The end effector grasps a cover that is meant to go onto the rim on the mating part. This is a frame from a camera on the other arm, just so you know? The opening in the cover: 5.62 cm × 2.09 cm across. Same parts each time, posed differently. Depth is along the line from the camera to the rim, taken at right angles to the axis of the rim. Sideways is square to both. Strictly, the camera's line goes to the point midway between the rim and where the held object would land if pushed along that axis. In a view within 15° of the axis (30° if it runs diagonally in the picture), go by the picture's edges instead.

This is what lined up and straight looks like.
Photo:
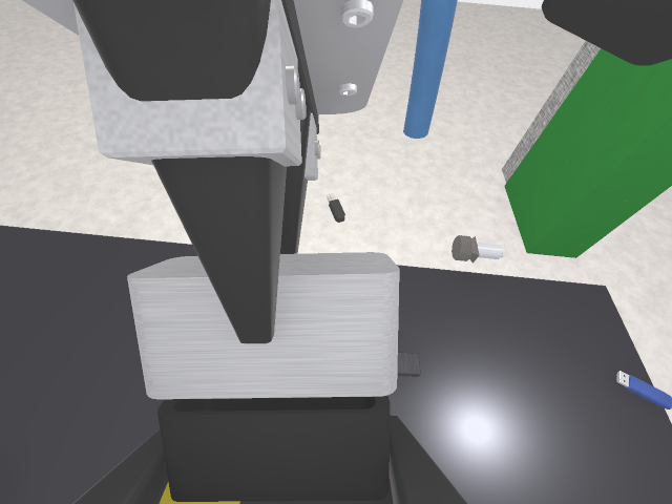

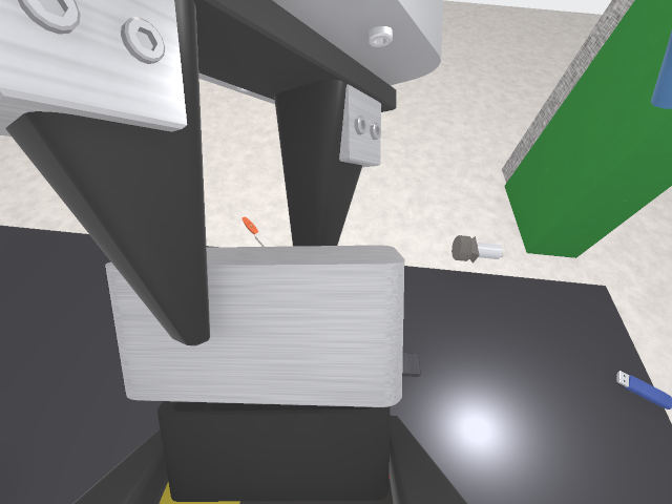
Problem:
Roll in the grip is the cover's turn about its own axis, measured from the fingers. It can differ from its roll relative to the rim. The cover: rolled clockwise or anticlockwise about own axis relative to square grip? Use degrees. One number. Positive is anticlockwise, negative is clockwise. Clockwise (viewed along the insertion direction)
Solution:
31
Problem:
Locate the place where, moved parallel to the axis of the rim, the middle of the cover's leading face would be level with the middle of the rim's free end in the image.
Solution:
x=273, y=404
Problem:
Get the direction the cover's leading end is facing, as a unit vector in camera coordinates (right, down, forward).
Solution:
[0.02, 0.98, 0.18]

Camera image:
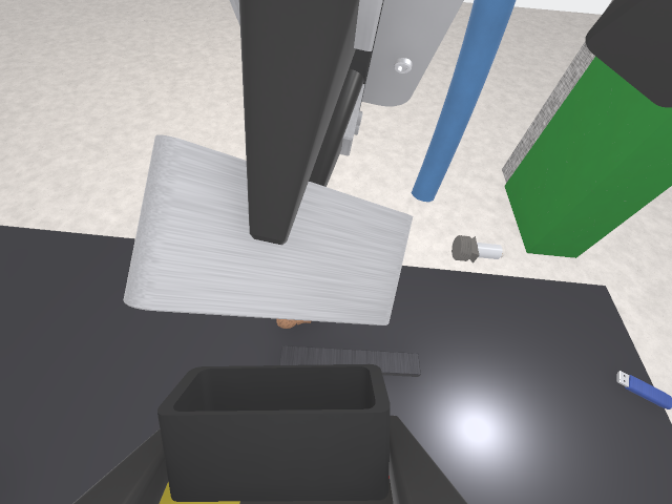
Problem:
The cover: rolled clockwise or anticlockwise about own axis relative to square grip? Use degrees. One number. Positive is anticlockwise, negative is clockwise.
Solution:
30
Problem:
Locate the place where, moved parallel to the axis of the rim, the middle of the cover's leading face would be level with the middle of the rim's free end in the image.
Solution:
x=278, y=392
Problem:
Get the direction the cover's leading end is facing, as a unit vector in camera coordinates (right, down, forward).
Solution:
[-0.21, 0.98, 0.04]

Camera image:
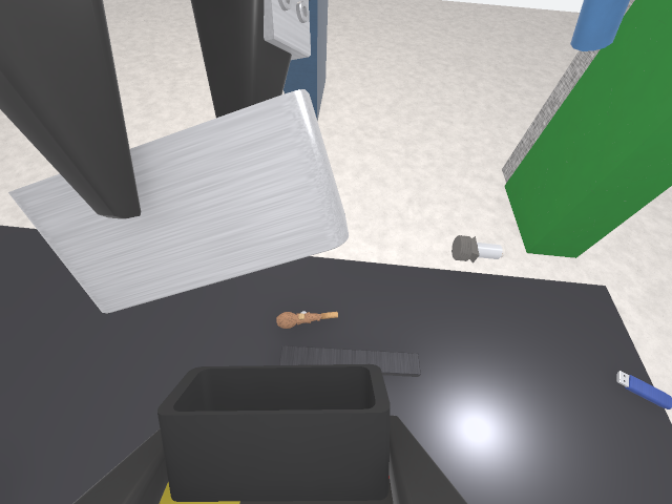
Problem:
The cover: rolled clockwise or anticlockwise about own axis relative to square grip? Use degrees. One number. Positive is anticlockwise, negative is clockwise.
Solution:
23
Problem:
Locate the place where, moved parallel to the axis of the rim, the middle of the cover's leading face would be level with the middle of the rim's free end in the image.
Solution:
x=242, y=386
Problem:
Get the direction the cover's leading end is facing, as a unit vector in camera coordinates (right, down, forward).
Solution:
[0.29, 0.86, 0.42]

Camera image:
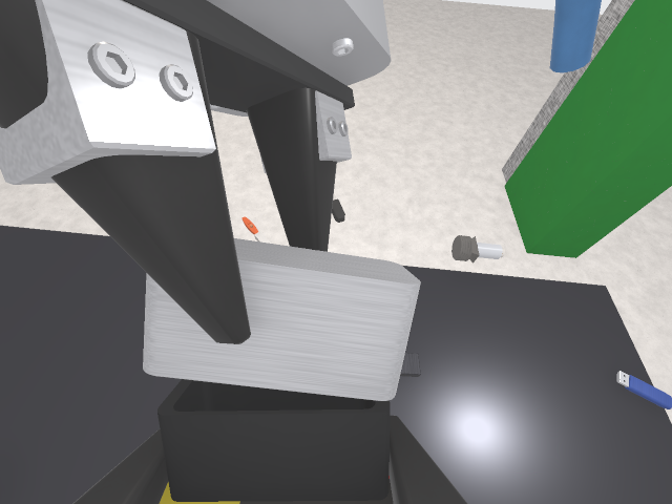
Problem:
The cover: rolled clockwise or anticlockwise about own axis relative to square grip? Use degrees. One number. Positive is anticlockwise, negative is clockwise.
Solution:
27
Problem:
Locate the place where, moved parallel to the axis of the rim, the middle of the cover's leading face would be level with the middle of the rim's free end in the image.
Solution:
x=279, y=386
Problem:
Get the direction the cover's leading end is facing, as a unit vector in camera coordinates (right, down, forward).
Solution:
[-0.16, 0.97, 0.19]

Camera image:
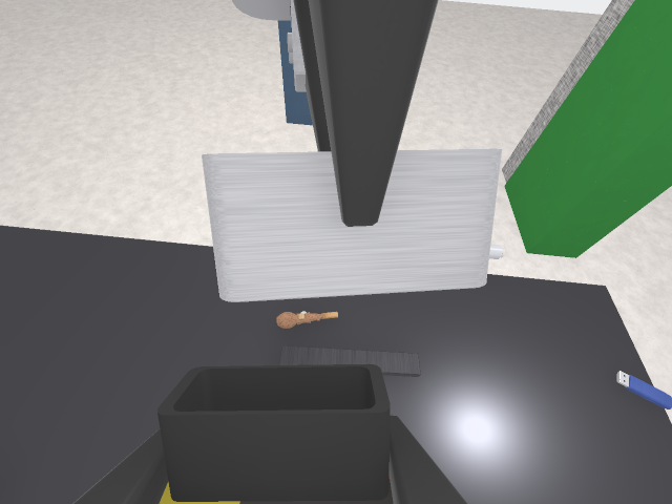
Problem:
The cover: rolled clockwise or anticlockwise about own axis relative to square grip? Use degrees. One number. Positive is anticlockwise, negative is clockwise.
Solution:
0
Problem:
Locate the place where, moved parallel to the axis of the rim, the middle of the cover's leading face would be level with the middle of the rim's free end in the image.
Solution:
x=352, y=384
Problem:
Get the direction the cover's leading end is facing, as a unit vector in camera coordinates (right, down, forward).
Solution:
[0.02, 0.97, 0.26]

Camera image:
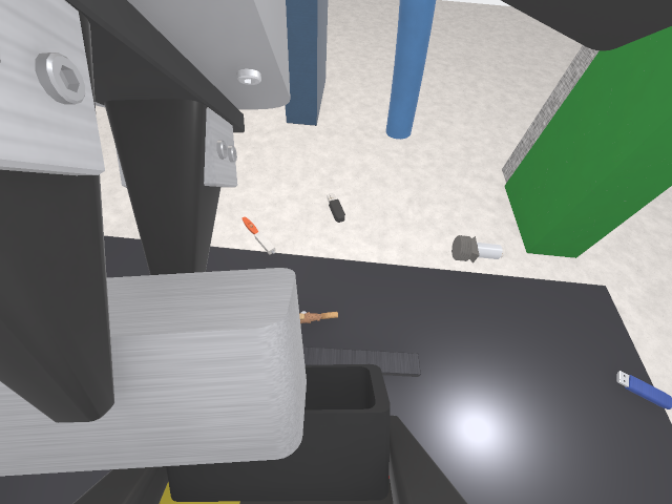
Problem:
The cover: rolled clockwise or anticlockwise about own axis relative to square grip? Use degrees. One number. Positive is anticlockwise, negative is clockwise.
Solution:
0
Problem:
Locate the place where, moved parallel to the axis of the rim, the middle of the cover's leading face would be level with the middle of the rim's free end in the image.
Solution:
x=172, y=427
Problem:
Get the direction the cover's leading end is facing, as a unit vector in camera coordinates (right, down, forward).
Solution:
[0.05, 0.93, 0.35]

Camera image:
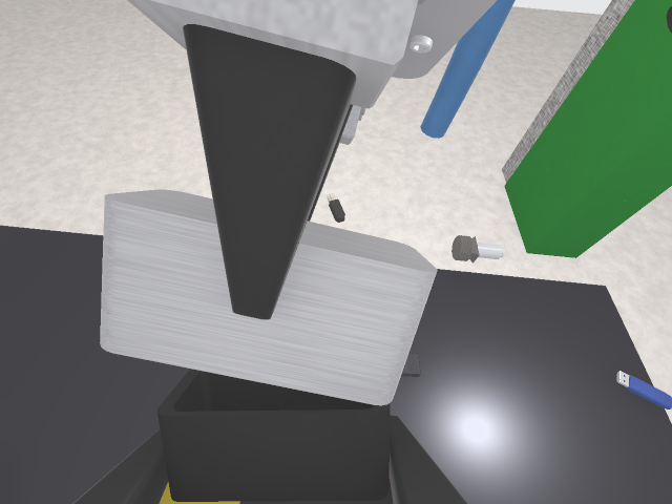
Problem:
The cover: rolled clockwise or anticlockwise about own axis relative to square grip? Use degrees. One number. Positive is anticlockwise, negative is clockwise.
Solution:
0
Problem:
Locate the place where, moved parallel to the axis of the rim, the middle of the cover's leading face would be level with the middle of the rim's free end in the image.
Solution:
x=265, y=409
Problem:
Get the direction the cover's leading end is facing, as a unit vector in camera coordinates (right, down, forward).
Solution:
[-0.23, 0.94, 0.26]
